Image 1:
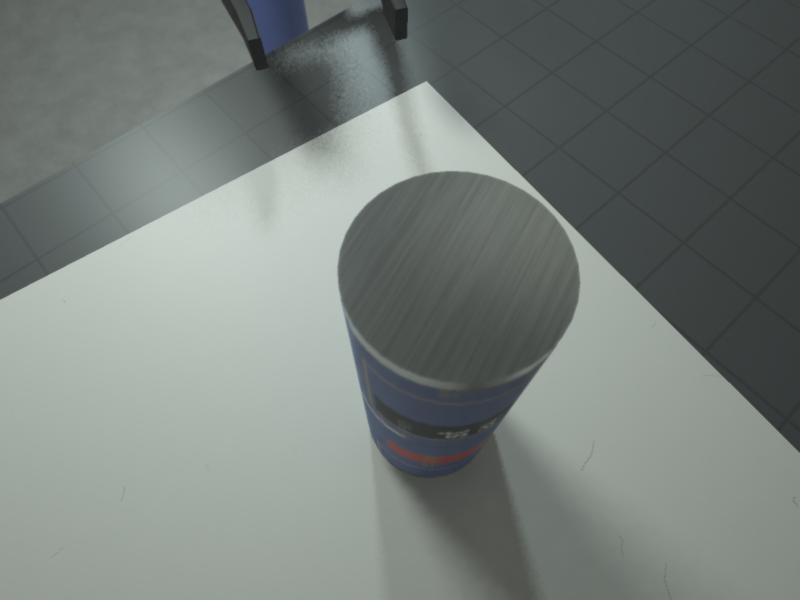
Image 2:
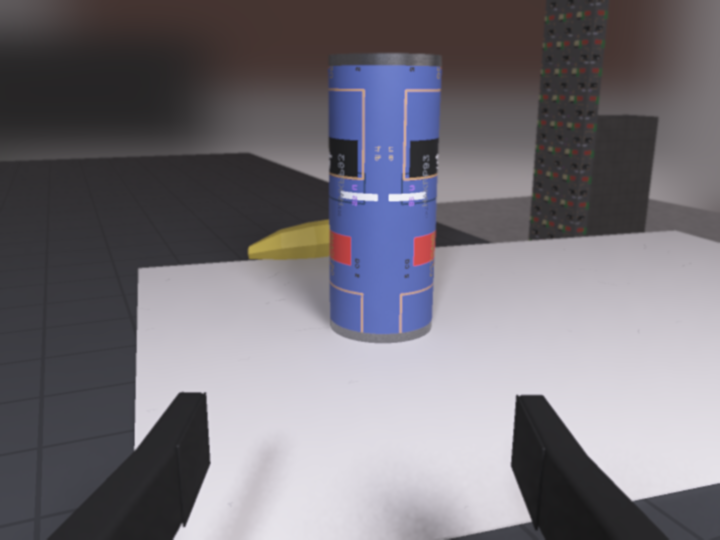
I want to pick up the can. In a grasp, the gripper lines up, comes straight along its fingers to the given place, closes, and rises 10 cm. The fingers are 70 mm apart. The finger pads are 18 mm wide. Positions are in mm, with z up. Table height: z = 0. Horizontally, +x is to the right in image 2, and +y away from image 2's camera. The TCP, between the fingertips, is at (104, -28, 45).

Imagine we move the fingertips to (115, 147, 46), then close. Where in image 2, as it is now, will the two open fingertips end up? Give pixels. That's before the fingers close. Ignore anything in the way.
(309, 245) and (455, 246)

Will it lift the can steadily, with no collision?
No.
